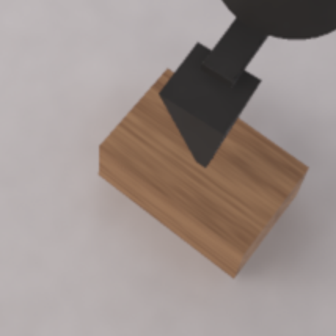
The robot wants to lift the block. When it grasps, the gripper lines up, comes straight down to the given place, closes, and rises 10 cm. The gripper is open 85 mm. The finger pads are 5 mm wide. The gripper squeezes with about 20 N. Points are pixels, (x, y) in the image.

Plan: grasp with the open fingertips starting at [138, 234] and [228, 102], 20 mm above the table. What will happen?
It's held firmly, and lifts cleanly.
